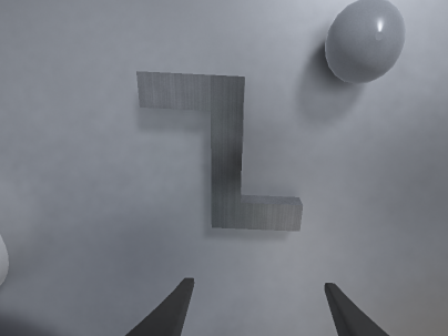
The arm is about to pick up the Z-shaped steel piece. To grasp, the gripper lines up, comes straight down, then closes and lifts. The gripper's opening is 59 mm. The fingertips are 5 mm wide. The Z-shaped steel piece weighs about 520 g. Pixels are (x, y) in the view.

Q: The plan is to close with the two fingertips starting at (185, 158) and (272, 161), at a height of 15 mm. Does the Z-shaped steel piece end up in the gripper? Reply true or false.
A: true
